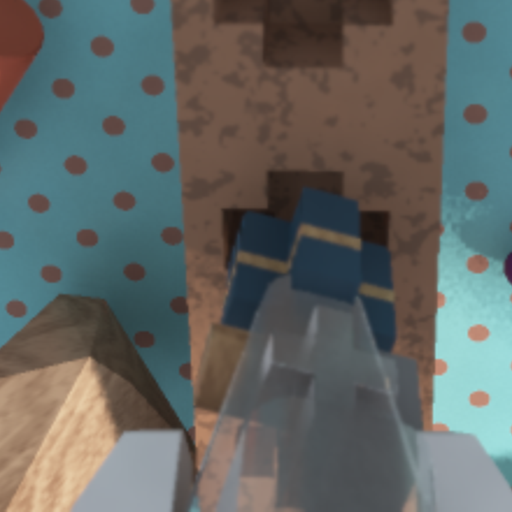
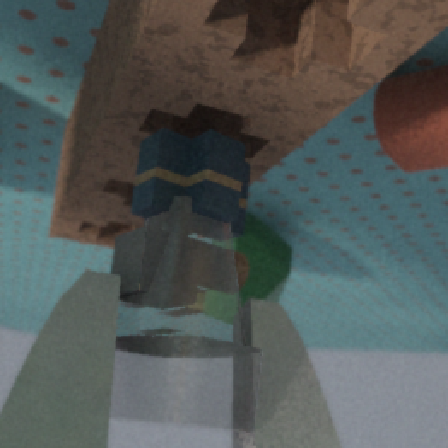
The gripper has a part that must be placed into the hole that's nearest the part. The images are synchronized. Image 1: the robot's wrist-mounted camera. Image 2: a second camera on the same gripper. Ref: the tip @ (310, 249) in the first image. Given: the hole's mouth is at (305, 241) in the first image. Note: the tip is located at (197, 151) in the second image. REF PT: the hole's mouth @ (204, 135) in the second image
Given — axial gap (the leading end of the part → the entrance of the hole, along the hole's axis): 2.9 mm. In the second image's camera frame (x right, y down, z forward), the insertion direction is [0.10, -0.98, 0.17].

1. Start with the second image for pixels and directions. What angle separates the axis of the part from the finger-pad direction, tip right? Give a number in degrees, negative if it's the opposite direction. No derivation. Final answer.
0

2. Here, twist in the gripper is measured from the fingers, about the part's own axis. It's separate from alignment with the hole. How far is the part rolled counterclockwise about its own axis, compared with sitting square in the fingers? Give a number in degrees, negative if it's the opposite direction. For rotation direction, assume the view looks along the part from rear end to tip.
-18
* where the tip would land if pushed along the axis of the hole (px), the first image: (310, 234)
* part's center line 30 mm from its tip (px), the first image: (302, 461)

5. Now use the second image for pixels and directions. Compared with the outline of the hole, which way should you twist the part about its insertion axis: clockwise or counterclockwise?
Twist it counterclockwise.

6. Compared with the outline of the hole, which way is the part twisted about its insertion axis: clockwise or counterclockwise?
It's twisted clockwise.
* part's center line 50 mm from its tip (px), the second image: (165, 411)
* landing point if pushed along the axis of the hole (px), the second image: (198, 136)
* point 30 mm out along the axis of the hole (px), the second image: (186, 287)

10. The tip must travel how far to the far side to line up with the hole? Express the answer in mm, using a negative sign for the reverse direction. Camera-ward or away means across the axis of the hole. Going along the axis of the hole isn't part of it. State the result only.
-0.9

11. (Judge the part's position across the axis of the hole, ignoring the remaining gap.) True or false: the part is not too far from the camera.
False
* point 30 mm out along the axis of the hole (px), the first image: (296, 443)
